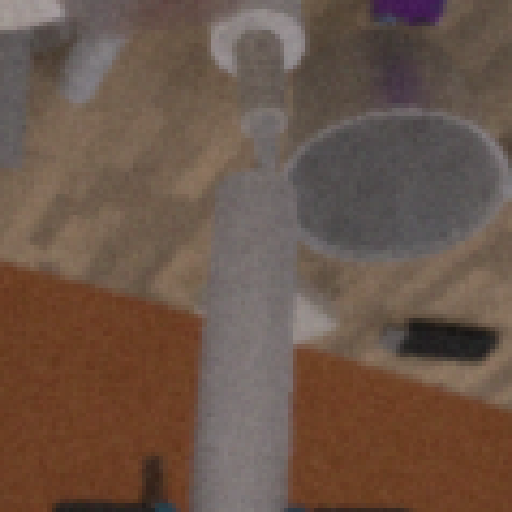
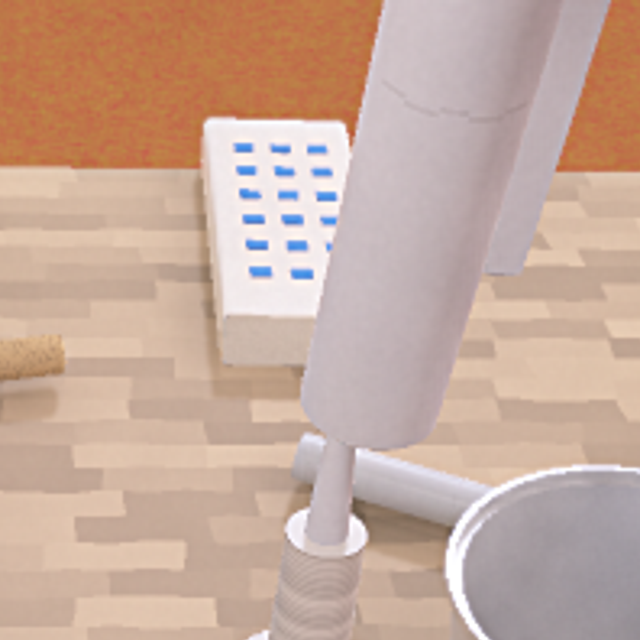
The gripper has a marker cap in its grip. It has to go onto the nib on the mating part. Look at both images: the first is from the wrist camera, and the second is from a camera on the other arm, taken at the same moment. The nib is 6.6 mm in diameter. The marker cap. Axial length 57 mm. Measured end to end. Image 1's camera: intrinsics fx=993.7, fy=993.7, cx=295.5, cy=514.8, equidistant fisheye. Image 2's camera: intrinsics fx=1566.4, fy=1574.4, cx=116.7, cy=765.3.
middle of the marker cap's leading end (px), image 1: (256, 194)
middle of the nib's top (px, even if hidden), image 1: (268, 180)
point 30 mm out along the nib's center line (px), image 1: (284, 401)
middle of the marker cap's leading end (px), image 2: (368, 407)
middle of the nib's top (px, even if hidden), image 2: (344, 421)
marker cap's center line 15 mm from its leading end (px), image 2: (419, 211)
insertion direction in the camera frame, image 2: [-0.03, 0.68, 0.73]
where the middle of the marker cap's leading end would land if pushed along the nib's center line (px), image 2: (364, 428)
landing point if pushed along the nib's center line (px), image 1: (256, 184)
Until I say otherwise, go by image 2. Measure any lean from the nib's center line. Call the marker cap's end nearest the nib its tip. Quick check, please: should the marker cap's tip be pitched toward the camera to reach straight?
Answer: Yes
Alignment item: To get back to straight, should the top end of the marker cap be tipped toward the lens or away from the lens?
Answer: The top end should be tipped 4° away from the lens.
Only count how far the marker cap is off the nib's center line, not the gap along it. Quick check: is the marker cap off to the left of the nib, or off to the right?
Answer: It's off to the right.
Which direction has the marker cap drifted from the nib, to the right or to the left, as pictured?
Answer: It has drifted to the right.
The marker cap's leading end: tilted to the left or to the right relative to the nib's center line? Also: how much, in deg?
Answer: 4° left
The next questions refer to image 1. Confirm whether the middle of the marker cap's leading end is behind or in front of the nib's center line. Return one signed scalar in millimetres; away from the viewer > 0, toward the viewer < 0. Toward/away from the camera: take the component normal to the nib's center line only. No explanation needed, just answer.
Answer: 0.6
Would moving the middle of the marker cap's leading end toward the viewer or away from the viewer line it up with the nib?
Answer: toward
